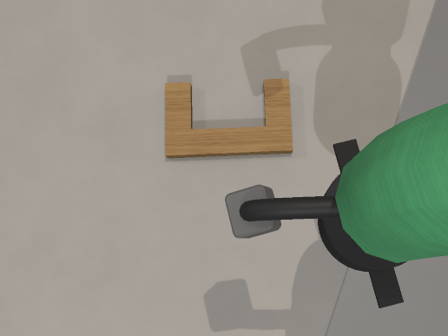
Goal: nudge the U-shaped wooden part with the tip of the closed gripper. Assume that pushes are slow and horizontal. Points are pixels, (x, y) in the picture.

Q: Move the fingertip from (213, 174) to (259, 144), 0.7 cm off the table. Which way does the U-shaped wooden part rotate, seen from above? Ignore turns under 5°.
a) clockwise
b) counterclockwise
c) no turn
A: b
